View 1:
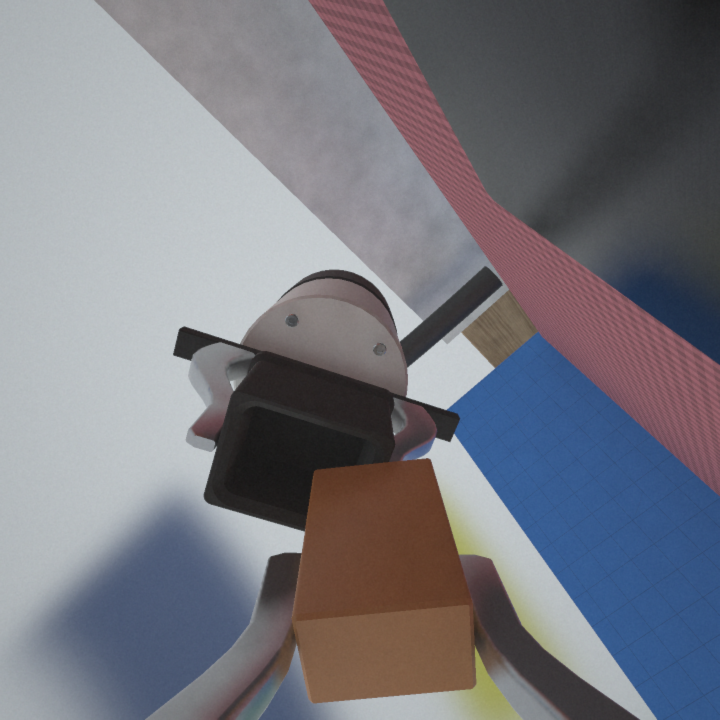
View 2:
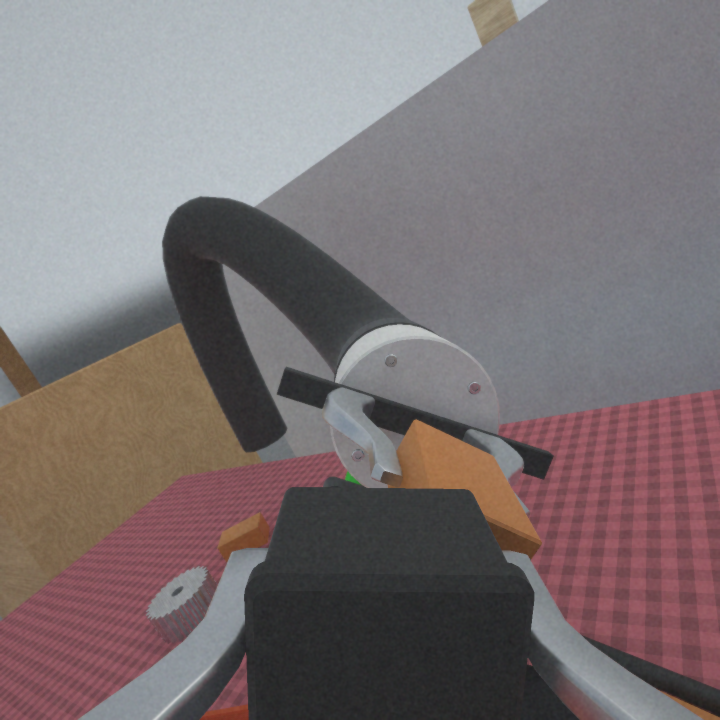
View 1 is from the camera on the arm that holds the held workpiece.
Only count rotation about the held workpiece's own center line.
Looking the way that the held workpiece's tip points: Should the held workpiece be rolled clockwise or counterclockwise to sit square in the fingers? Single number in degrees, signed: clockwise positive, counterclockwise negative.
8
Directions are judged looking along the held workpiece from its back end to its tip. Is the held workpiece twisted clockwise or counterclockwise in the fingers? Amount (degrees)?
counterclockwise, 8°
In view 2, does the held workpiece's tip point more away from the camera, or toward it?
toward
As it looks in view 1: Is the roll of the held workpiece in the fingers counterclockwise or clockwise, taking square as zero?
counterclockwise
